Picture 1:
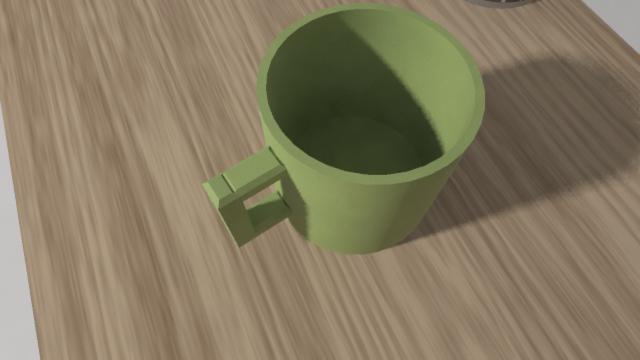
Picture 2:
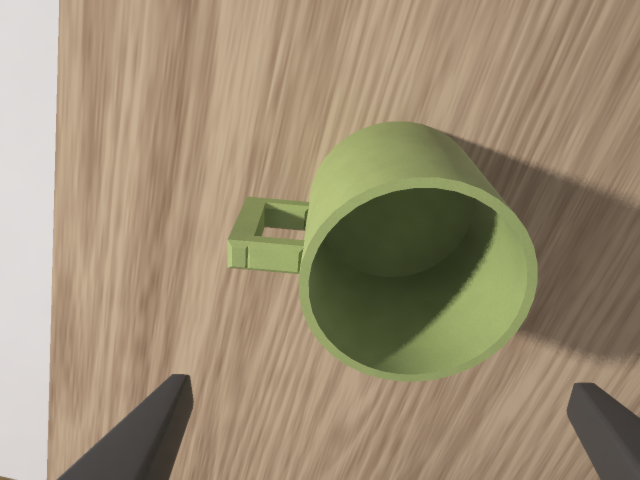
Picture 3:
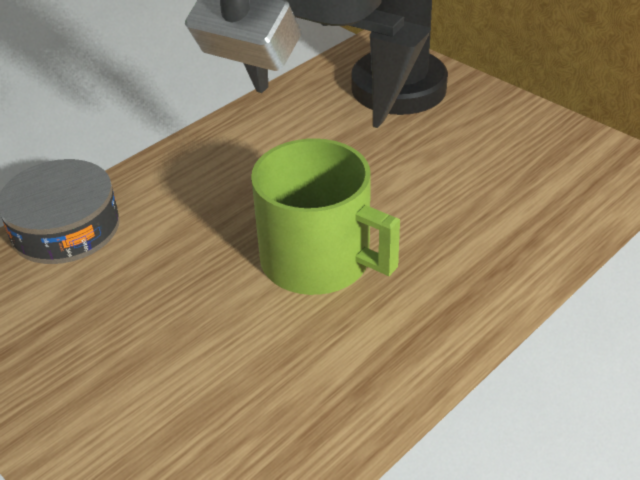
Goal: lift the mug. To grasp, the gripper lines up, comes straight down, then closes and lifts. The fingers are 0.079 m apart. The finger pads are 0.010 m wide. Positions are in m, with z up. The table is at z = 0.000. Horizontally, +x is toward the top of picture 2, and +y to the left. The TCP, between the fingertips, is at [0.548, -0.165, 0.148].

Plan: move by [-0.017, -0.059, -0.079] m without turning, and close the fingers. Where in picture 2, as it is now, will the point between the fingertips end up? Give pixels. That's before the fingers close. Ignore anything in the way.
[523, 277]

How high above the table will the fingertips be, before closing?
0.069 m

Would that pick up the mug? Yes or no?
Yes

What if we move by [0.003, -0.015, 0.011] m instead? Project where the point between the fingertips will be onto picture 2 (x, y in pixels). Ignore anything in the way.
[464, 424]

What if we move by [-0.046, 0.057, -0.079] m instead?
[212, 337]
